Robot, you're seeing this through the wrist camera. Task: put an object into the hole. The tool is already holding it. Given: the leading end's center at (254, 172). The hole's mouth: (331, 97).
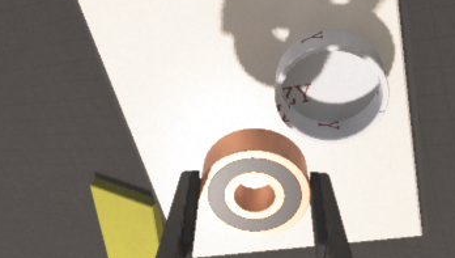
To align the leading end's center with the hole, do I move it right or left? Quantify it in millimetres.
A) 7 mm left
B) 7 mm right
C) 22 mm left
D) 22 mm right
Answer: D
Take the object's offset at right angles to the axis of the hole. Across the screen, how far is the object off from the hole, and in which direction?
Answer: 22 mm to the left
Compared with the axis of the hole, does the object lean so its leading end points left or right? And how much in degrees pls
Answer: left, 4°
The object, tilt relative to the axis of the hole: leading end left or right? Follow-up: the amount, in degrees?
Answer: left, 4°
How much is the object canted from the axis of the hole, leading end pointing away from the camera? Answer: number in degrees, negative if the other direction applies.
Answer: 0
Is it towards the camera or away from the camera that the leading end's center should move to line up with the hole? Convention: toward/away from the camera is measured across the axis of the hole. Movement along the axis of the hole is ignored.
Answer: towards
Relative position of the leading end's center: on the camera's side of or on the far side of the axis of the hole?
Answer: far side
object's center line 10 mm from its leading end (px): (254, 194)
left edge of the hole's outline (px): (280, 96)
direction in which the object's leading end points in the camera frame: [0.04, -0.50, 0.87]
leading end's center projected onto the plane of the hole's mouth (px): (260, 131)
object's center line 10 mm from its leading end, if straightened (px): (251, 194)
